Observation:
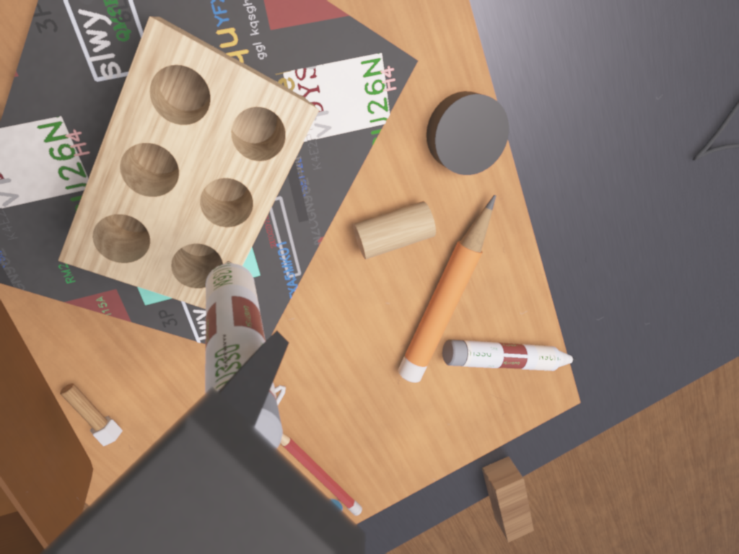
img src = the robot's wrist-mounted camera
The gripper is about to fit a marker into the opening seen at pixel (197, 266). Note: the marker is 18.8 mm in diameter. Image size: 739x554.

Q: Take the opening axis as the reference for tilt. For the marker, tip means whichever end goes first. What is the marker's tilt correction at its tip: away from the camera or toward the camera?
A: The tip needs 2° toward the camera.

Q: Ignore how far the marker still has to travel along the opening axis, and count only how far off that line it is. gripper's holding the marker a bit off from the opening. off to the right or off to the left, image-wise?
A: to the right

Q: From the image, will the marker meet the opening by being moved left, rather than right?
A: Yes

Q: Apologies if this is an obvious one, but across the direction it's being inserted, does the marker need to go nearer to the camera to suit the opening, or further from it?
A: further
